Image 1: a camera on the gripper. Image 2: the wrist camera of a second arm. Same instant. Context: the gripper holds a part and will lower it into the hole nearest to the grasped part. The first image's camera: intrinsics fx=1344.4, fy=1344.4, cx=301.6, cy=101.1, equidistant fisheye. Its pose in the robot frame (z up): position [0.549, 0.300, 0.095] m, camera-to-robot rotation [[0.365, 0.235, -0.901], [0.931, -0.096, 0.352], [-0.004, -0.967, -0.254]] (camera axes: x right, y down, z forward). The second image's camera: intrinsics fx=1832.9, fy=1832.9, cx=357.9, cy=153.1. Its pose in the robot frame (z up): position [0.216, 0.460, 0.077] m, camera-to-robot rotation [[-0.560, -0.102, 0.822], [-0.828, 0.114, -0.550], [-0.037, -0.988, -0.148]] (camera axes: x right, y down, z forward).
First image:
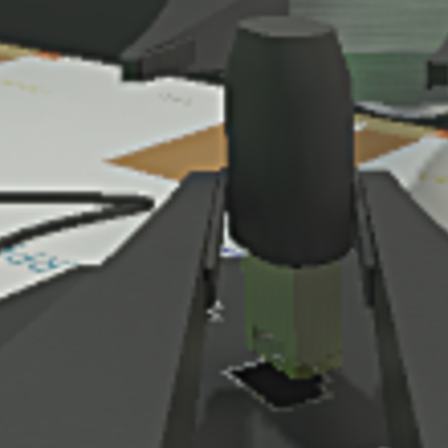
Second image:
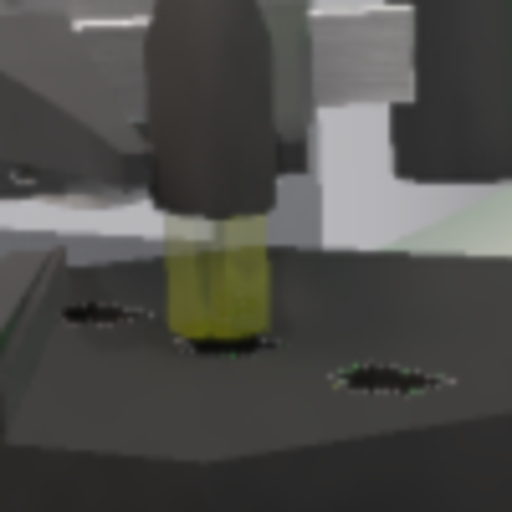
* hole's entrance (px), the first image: (276, 383)
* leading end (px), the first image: (293, 357)
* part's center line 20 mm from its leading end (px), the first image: (289, 204)
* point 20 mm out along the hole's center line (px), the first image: (275, 230)
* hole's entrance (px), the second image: (232, 343)
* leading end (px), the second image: (218, 329)
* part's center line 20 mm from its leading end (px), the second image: (212, 168)
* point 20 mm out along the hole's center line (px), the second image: (224, 184)
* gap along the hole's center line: 2.5 mm
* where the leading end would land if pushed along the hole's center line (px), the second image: (219, 348)
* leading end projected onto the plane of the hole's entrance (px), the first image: (293, 375)
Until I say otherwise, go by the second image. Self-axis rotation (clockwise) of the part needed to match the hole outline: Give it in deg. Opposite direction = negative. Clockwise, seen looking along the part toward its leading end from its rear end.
-0.3
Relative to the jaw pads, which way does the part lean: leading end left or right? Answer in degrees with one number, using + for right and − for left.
-0.8
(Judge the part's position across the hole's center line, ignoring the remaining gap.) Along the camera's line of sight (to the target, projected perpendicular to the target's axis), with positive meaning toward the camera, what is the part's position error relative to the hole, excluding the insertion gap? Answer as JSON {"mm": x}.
{"mm": 2.4}
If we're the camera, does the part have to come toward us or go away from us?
away from us
